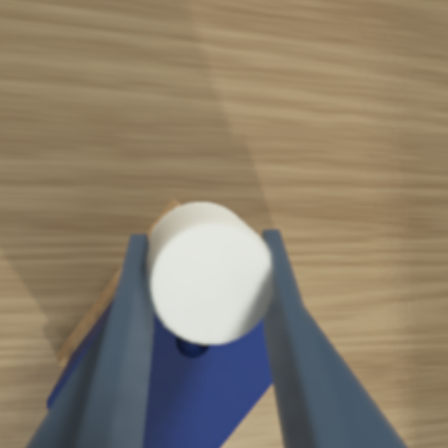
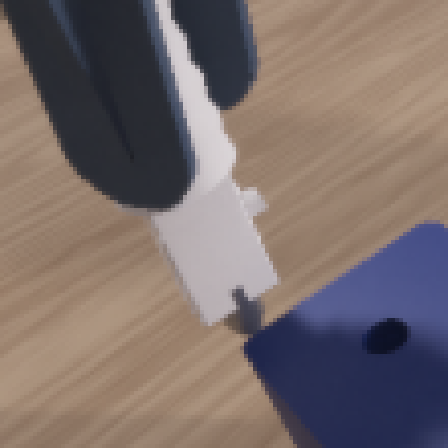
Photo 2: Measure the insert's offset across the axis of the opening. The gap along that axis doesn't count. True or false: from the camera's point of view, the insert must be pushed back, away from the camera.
False

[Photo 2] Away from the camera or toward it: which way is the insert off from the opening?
away

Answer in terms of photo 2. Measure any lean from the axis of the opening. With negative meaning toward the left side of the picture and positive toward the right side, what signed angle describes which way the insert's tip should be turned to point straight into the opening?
+2°

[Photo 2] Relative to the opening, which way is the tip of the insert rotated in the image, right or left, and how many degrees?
Left, 2 degrees

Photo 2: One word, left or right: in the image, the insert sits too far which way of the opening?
left

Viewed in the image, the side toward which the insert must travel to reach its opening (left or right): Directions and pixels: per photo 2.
Right

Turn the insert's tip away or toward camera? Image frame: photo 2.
away

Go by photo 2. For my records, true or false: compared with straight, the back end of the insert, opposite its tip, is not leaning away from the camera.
False
